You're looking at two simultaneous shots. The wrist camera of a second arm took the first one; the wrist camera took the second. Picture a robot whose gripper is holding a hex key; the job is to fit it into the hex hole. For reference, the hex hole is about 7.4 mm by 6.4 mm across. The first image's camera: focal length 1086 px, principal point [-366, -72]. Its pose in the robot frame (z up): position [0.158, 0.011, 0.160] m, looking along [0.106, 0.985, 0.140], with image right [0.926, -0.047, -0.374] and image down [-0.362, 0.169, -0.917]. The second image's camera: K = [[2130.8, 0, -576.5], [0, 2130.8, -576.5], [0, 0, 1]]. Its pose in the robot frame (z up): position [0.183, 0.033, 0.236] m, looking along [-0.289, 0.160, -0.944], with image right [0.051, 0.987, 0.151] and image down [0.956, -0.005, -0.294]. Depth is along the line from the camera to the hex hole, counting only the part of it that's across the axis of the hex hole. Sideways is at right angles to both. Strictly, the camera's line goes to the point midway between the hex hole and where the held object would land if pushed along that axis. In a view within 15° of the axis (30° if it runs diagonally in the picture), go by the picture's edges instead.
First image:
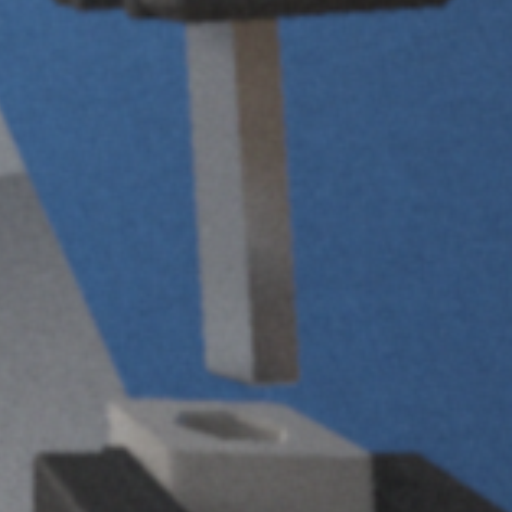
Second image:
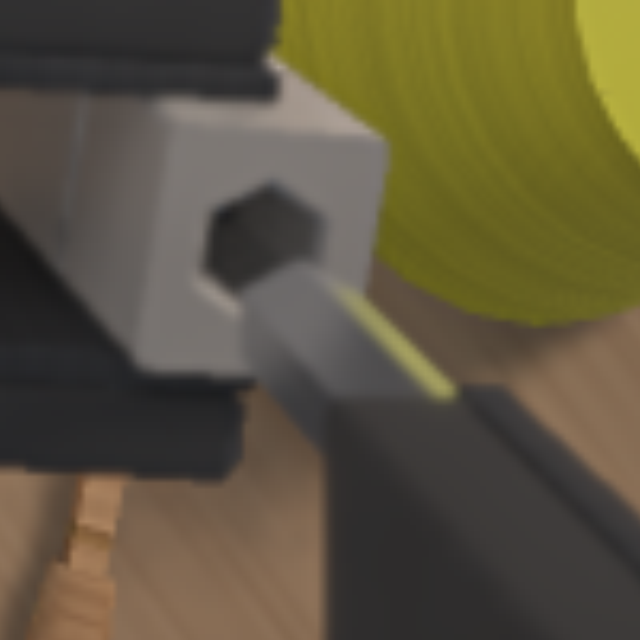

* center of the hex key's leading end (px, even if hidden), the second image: [295, 322]
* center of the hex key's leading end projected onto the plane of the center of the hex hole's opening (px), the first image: [255, 426]
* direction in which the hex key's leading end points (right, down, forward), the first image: [0.06, 1.00, 0.00]
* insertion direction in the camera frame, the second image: [-0.13, -0.09, 0.99]
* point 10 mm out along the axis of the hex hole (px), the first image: [221, 288]
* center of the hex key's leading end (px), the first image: [251, 371]
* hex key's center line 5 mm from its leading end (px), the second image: [335, 366]
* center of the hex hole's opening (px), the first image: [230, 425]
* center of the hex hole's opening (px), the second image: [262, 252]
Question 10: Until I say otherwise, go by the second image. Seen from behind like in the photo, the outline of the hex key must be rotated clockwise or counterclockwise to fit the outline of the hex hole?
clockwise
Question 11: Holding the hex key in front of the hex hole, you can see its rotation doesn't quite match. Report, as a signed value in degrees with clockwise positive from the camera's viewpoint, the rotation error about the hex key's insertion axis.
-7 degrees
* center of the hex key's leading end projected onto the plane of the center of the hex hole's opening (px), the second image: [256, 284]
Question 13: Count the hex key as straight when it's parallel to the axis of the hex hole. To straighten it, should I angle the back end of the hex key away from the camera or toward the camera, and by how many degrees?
Away from the camera, 9 degrees
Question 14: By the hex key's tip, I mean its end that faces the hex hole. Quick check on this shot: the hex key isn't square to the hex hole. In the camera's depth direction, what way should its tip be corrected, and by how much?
Toward the camera, 9°
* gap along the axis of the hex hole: 4.0 mm
